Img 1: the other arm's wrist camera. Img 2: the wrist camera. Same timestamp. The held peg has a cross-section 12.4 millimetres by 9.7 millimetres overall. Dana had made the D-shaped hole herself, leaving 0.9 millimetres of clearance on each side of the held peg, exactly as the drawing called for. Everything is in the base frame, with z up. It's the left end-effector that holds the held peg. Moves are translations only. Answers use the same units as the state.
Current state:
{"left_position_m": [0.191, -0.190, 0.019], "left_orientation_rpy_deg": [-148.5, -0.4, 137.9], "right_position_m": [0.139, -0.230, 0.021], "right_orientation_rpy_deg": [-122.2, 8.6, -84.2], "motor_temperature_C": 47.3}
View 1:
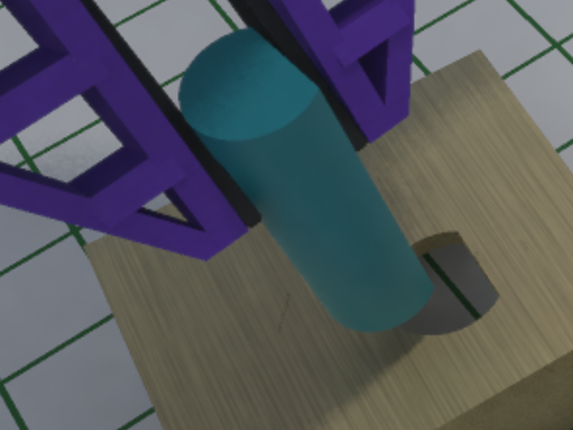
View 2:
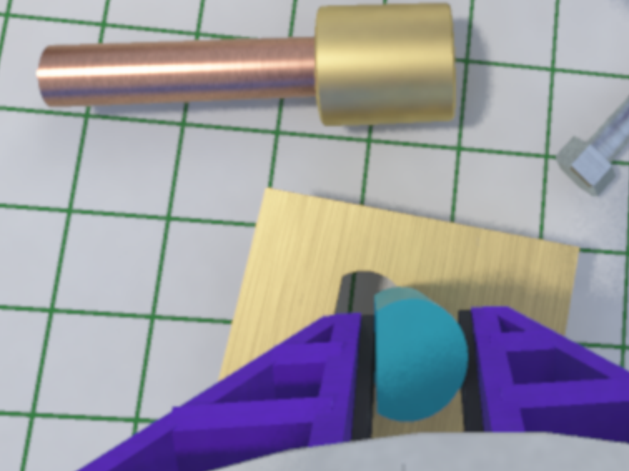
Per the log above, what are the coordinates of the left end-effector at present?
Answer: [0.191, -0.190, 0.019]
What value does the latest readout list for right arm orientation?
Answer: [-122.2, 8.6, -84.2]
